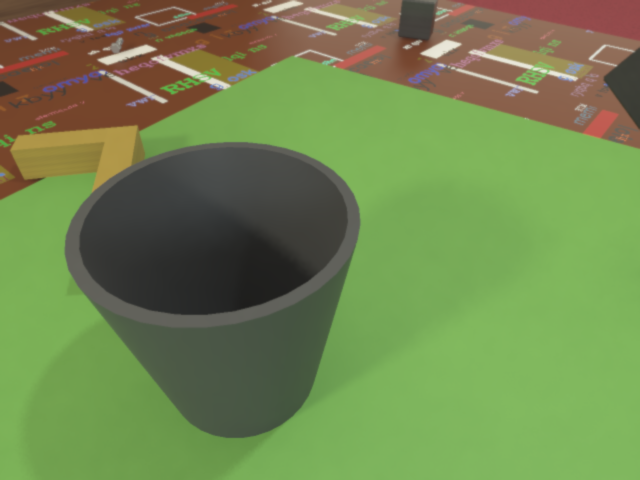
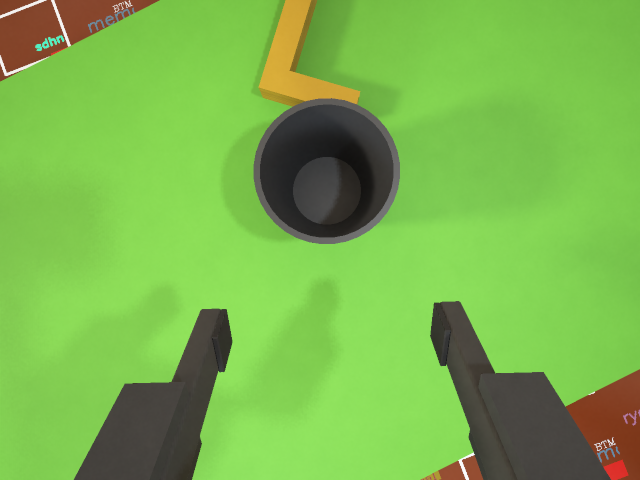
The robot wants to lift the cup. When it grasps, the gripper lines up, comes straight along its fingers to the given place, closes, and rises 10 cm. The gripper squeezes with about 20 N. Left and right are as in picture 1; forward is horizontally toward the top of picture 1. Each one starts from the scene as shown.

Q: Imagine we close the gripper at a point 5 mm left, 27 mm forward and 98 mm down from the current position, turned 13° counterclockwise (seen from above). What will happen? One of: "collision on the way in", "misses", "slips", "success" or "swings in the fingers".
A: misses

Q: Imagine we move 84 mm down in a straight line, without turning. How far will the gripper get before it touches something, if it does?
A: All the way

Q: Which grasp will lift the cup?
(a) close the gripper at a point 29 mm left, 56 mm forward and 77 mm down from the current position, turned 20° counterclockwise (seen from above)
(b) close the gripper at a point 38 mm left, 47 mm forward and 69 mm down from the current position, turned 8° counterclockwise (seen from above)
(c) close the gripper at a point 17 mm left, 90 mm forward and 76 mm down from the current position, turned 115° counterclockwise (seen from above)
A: (a)

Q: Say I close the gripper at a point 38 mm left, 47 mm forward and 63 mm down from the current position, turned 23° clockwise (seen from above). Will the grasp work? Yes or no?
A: Yes

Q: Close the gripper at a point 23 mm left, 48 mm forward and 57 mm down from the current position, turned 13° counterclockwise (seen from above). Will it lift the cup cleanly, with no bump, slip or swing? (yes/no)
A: yes

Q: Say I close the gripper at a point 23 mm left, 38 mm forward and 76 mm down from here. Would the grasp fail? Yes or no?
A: Yes

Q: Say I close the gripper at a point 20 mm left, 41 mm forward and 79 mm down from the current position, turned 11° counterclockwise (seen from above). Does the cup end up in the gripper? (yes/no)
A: no

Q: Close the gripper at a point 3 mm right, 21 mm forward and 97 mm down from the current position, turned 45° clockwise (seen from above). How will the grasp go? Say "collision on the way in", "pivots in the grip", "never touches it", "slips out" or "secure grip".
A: collision on the way in

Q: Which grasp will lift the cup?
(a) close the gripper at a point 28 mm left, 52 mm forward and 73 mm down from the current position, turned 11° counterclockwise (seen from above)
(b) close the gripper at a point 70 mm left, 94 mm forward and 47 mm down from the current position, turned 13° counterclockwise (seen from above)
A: (a)

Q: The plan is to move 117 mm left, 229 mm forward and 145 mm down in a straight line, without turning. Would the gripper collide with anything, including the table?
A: Yes.
